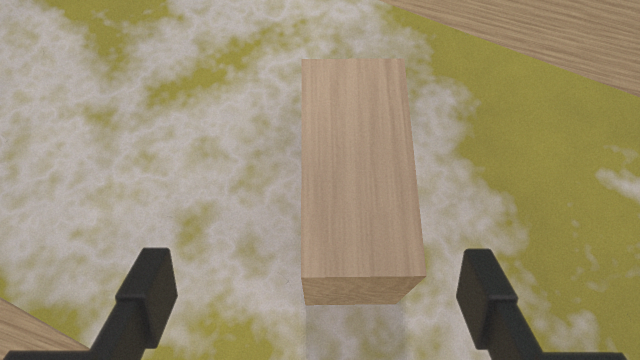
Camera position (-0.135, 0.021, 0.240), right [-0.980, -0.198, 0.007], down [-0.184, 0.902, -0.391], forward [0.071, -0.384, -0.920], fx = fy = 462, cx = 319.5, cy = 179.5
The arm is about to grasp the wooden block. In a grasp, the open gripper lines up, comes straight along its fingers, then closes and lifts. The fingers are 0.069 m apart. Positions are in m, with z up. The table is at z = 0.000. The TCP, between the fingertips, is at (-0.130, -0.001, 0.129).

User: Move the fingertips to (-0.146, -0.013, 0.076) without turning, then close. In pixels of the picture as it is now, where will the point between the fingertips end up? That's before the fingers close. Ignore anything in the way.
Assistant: (367, 279)

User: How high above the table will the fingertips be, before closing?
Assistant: 0.076 m

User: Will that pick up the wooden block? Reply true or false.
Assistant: false

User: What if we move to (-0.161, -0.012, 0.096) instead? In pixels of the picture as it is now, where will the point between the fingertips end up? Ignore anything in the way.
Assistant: (420, 278)

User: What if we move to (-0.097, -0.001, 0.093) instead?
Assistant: (213, 275)
